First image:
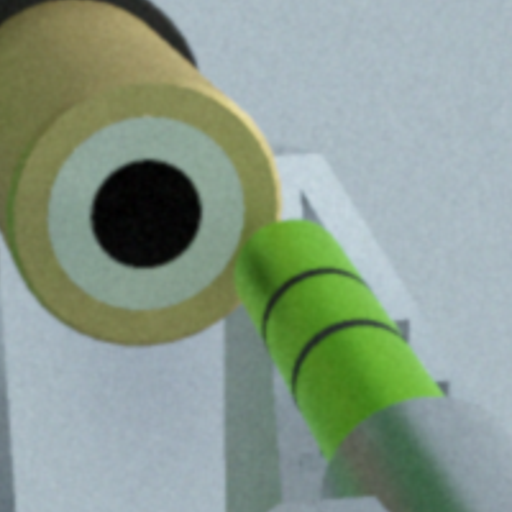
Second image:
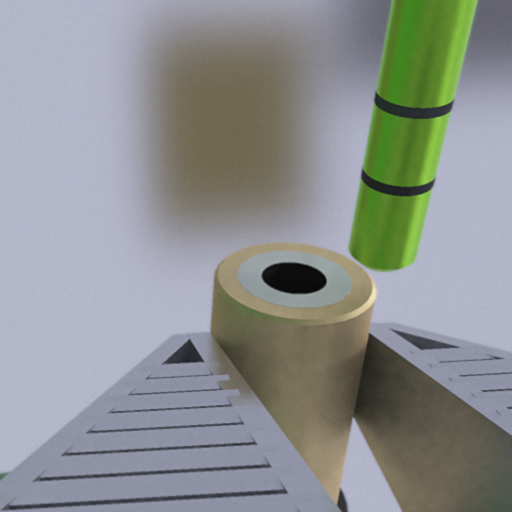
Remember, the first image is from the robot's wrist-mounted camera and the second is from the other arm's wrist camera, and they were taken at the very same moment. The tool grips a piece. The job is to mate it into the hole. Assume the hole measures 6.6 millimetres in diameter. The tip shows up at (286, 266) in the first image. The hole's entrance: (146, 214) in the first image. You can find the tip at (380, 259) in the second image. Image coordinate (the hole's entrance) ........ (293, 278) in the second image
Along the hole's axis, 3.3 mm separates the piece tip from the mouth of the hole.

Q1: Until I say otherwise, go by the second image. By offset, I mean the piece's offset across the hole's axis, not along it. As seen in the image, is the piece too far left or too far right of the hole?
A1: Too far right

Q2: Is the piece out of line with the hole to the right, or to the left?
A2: right

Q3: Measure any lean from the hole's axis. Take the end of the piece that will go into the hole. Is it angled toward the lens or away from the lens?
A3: Away from the lens

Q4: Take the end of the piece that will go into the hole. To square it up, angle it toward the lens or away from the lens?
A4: Toward the lens

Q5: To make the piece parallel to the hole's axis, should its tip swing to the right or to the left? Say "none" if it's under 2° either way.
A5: none

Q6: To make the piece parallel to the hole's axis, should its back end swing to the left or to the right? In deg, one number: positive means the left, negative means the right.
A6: +0.7
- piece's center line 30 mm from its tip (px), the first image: (424, 493)
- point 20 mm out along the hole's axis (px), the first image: (215, 307)
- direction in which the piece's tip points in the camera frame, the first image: [-0.06, -0.36, 0.93]
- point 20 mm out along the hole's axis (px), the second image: (317, 88)
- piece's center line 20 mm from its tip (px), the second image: (420, 64)
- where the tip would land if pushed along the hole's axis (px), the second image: (375, 287)
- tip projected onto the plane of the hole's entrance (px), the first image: (273, 252)

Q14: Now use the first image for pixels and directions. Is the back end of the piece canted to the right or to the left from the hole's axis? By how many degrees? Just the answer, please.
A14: left, 1.1°

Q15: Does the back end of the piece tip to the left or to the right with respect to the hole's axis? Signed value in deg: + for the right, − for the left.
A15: -1.1

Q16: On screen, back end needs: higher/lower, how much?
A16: Higher, 5.2°

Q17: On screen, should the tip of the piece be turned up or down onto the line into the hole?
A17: down
